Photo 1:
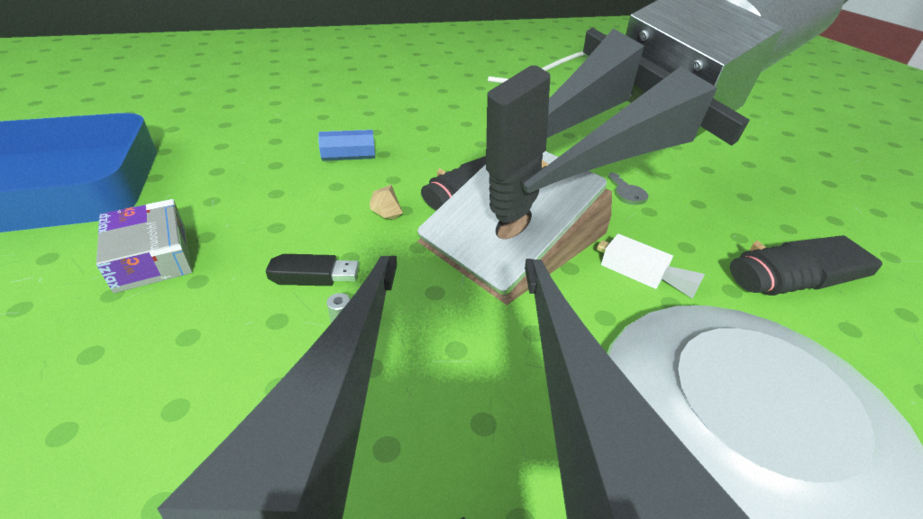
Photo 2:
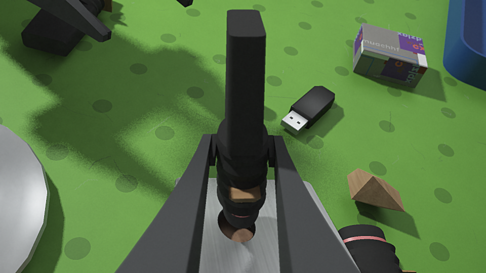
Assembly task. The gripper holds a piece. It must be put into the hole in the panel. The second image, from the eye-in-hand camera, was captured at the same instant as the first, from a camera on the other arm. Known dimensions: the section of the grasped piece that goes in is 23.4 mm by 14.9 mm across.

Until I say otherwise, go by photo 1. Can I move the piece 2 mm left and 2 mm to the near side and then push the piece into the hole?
Not yet. Tilt the piece's back end 9° left and 2° to the far side, pivoting on its tip. Roll it 6° counterclockwise, as seen from its back end. Then make that move, and push it straight in.

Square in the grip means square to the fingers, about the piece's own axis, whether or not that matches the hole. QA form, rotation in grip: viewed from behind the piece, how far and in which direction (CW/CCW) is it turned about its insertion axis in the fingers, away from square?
4° CCW

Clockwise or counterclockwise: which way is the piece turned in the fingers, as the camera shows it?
counterclockwise
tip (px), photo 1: (514, 208)
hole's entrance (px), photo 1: (513, 222)
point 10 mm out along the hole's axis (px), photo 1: (510, 211)
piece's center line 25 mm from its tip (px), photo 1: (515, 176)
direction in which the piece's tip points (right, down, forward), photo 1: [0.07, 0.55, 0.84]
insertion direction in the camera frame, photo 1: [0.23, 0.55, 0.80]
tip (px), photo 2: (240, 209)
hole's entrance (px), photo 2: (236, 223)
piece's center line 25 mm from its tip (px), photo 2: (242, 159)
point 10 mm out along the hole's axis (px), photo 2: (239, 203)
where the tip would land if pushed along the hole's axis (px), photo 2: (237, 227)
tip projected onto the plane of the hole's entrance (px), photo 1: (516, 219)

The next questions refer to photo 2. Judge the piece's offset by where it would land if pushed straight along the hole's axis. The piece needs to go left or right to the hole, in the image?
Left

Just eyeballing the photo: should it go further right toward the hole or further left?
It should go further left.
